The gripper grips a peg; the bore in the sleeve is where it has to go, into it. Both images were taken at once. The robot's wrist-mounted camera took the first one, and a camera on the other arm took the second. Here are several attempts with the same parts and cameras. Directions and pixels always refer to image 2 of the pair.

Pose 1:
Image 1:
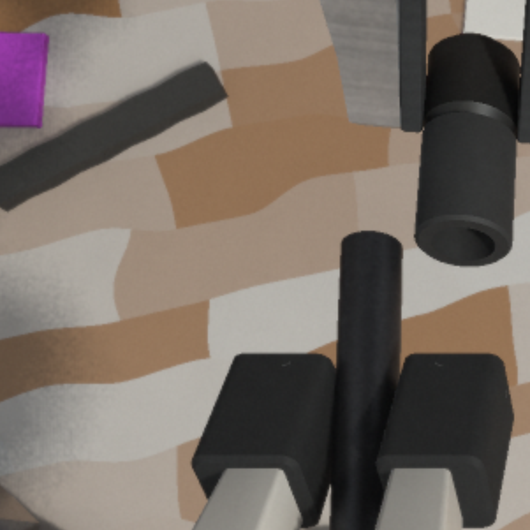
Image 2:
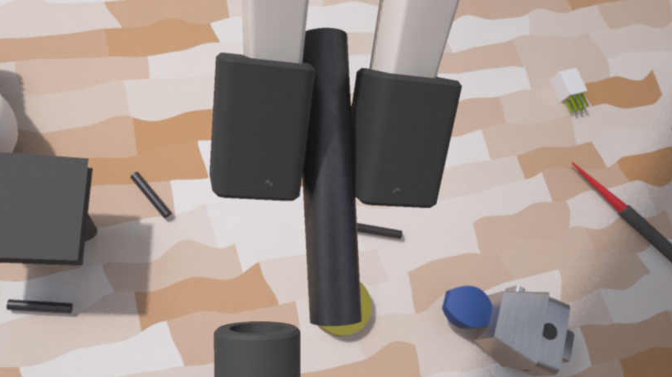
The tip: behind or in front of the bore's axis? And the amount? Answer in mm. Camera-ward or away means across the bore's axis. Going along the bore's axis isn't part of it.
1 mm behind
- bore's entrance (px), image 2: [257, 327]
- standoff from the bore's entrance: 1 mm

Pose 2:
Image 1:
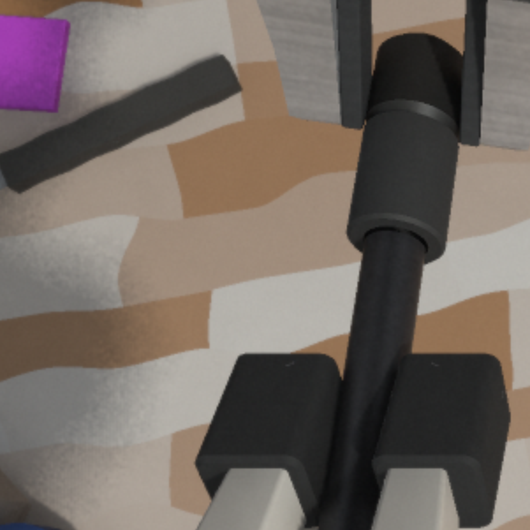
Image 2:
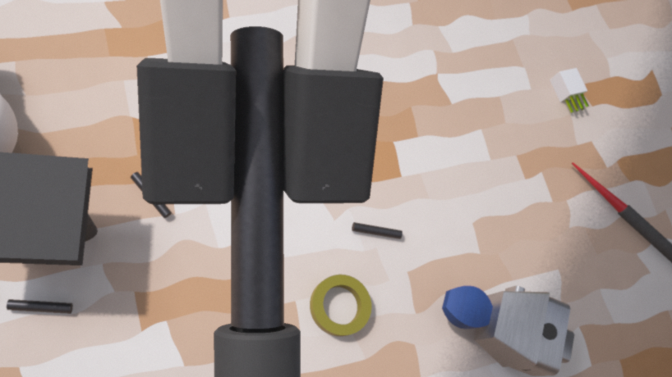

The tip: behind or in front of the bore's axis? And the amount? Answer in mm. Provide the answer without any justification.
0 mm
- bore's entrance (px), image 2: [257, 327]
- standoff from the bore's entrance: 0 mm

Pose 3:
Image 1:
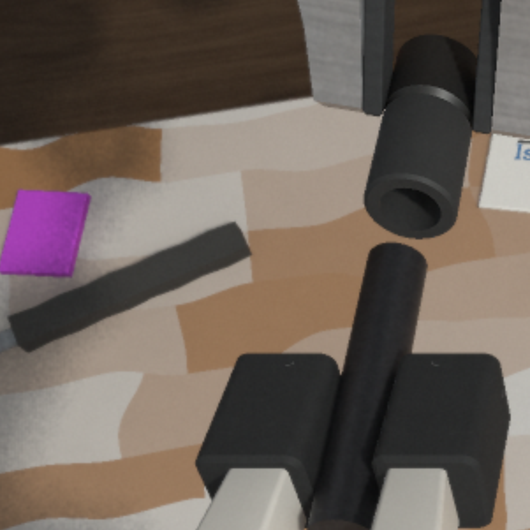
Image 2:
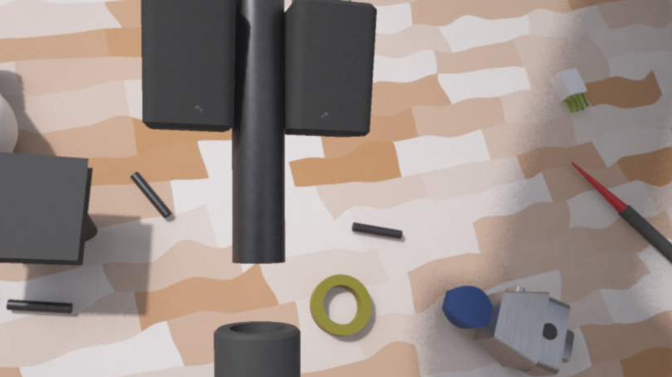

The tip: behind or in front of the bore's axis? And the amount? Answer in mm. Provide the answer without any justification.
0 mm
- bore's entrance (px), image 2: [257, 327]
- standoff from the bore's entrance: 7 mm
